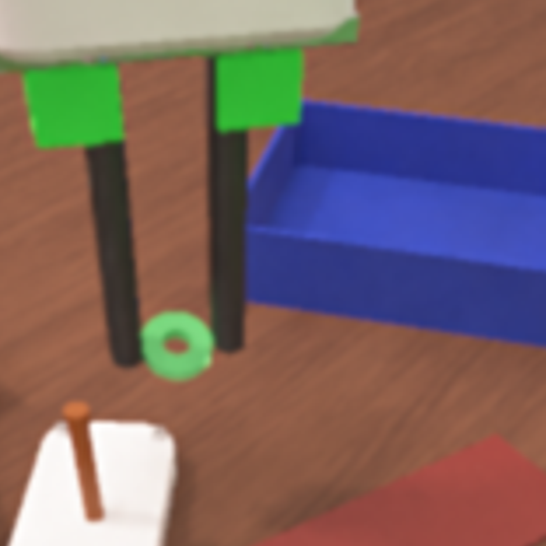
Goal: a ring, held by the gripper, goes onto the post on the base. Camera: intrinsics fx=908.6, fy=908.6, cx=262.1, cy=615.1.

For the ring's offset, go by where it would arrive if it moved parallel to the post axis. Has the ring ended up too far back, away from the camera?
Yes
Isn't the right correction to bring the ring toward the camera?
Yes
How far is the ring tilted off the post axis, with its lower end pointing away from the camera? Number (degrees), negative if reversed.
+21.1
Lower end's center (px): (176, 350)
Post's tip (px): (76, 409)
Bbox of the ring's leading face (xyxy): [141, 321, 211, 380]
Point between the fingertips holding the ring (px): (177, 351)
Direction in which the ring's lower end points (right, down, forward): [-0.13, 0.33, 0.94]
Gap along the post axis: 4.9 mm
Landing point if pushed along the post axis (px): (177, 364)
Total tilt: 21.3°
